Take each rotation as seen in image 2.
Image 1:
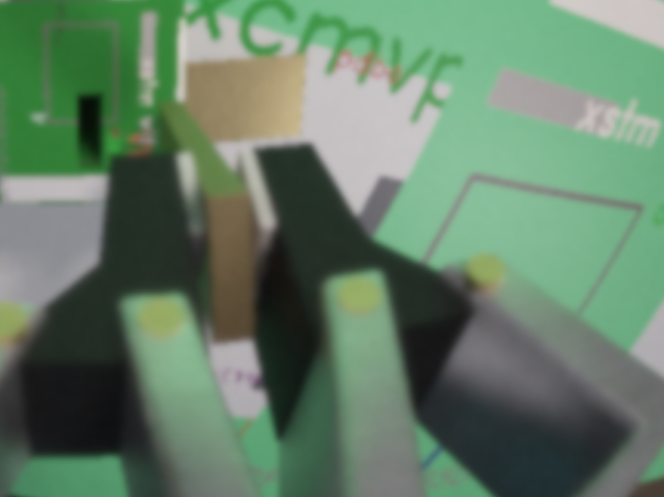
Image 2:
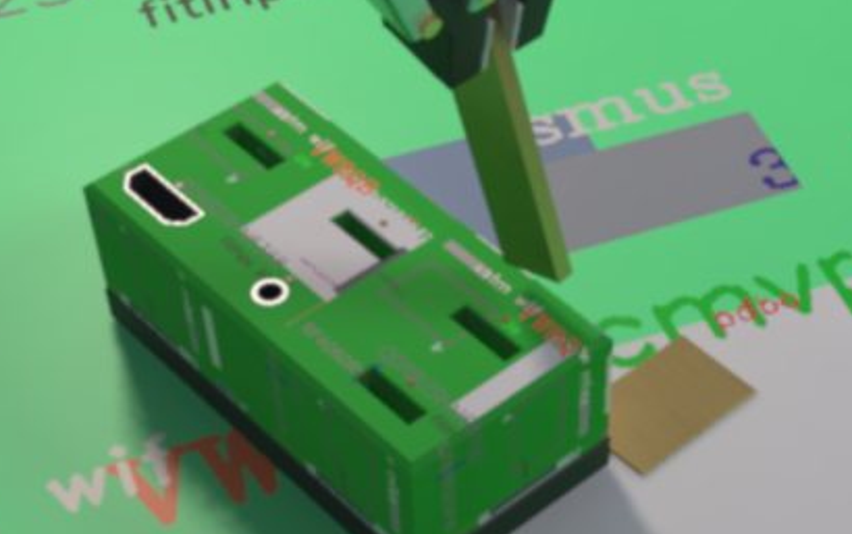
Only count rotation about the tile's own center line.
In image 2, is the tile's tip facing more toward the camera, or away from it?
Away

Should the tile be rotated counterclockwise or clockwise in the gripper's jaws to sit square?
Clockwise

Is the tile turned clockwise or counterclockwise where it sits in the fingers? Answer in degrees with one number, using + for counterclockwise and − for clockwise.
4
